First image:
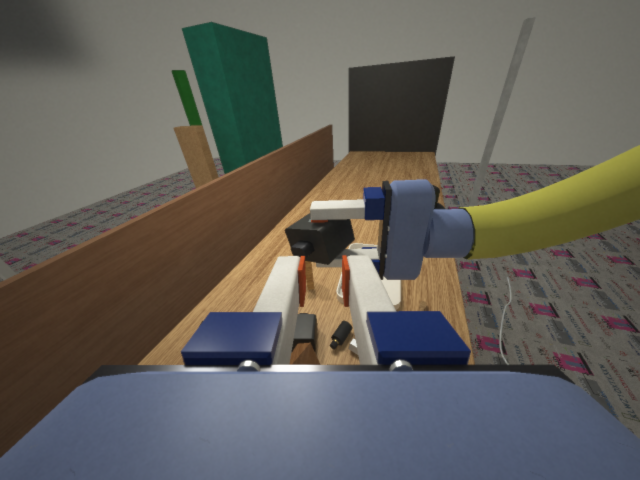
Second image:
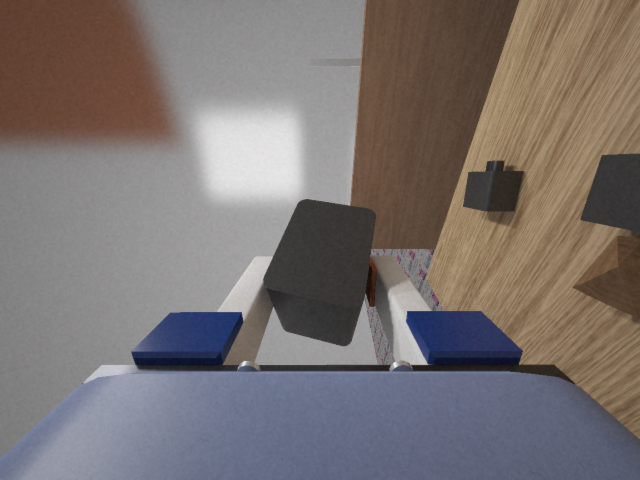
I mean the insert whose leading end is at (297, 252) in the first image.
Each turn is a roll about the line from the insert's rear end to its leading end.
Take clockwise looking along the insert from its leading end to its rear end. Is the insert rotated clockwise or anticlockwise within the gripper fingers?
Anticlockwise
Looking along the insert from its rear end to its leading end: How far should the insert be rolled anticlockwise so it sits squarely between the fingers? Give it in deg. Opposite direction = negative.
14
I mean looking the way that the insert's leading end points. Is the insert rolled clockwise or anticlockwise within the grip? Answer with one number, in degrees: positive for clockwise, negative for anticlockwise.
14
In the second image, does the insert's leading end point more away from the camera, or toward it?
Away
